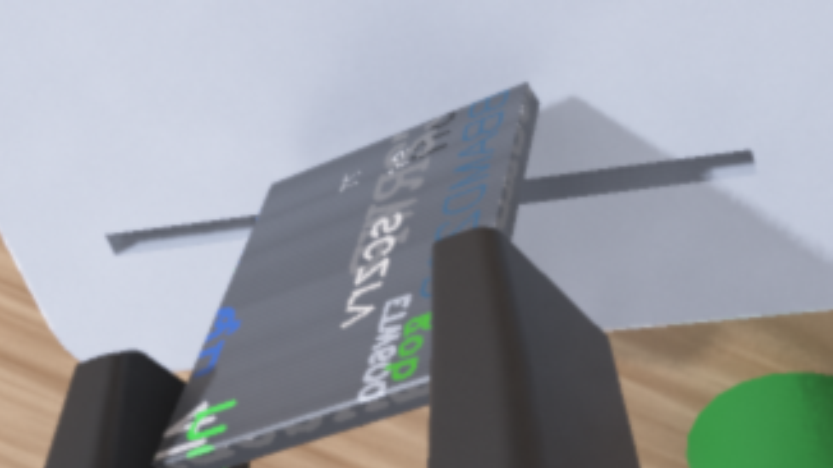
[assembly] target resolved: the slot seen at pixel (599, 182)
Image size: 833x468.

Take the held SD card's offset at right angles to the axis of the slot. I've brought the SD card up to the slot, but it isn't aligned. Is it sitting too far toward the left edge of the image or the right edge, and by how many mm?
The left edge, 15.9 mm

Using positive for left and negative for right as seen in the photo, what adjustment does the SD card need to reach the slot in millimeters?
-15.9 mm

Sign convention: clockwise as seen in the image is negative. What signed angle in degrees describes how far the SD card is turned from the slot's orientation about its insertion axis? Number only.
13

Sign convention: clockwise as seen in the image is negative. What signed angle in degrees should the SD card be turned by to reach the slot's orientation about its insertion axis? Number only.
-13
